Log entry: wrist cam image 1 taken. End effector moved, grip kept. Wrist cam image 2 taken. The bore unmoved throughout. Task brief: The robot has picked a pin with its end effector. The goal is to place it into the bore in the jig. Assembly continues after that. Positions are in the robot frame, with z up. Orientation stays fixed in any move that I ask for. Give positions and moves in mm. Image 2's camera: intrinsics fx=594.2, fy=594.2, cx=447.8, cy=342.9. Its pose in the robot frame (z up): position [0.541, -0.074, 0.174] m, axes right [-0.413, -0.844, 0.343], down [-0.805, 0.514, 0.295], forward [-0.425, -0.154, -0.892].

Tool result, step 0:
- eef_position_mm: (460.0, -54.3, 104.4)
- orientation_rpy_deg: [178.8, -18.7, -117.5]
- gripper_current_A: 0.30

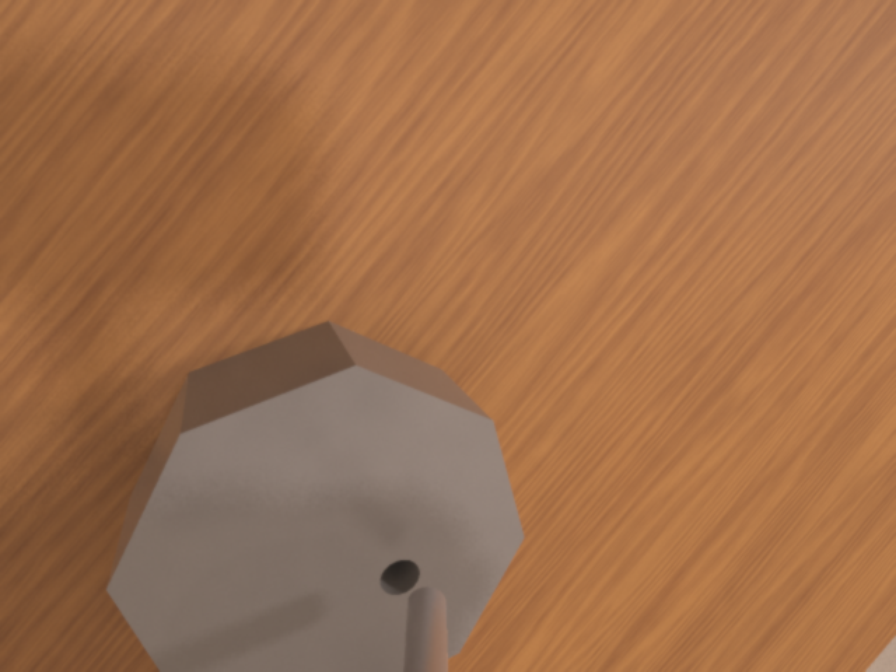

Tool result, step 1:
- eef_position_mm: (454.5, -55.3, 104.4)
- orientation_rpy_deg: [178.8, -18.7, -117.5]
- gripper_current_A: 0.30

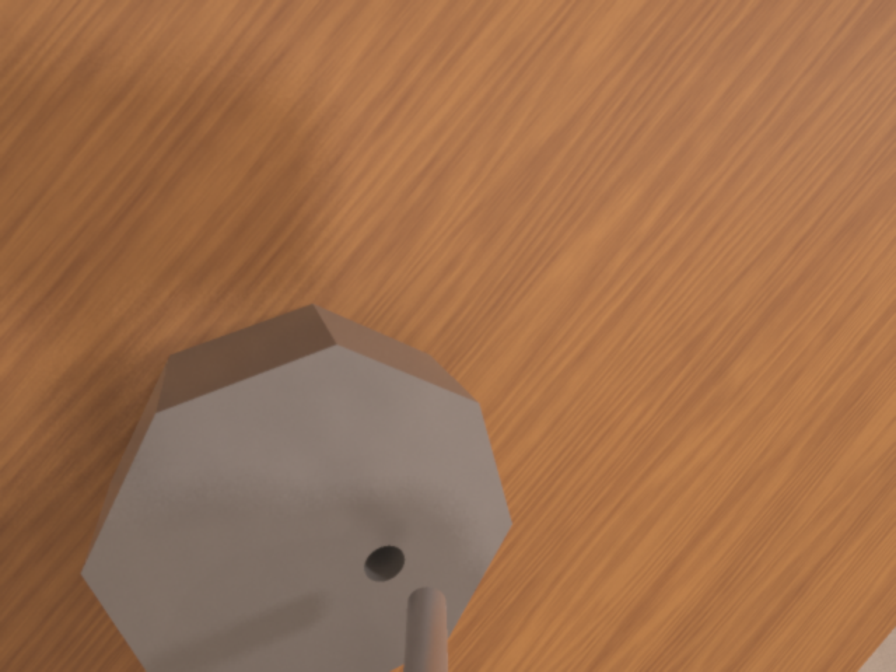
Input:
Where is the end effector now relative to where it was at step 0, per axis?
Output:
(-5.5, -1.0, 0.0)
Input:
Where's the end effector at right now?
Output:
(454.5, -55.3, 104.4)
